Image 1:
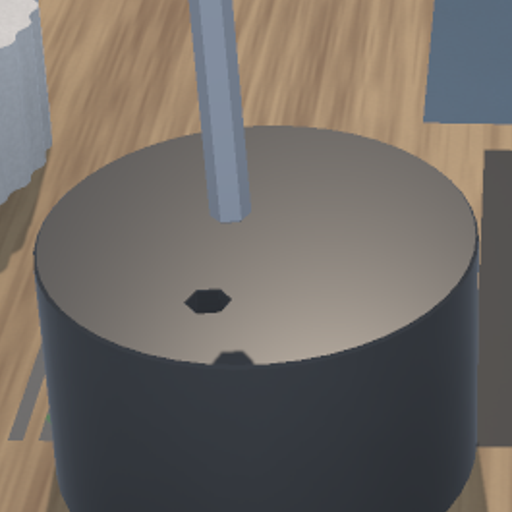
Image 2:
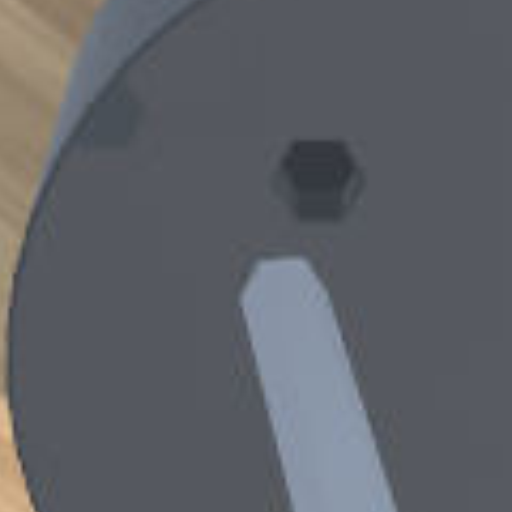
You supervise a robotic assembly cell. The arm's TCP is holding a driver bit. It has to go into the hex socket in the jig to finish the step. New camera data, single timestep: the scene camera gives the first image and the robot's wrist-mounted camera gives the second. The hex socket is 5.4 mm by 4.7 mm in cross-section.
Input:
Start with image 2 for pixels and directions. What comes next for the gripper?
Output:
Swing the driver bit's tail end 7 deg left, pivoting on its tip. Move the driver bit 1.7 mm right and 2.8 mm toward the camera. Then guide it straight in.
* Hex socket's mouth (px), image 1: (208, 301)
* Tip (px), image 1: (230, 215)
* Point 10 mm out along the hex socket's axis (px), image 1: (203, 231)
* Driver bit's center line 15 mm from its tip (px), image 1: (219, 99)
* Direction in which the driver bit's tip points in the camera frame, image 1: [0.02, 0.92, 0.38]
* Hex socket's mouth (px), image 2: (317, 181)
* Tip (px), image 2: (283, 293)
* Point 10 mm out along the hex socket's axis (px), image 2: (316, 234)
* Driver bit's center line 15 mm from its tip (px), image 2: (311, 394)
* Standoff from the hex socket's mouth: 12.1 mm
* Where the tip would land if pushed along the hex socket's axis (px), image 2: (287, 226)
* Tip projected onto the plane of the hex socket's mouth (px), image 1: (235, 300)
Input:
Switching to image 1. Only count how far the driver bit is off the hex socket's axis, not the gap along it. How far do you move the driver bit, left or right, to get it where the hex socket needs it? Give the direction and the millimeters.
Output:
3.3 mm left
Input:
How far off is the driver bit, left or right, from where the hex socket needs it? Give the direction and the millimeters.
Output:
3.3 mm right
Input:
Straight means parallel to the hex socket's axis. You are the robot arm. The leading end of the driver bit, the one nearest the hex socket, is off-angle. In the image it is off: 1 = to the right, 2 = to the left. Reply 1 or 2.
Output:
1
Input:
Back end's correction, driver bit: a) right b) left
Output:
a
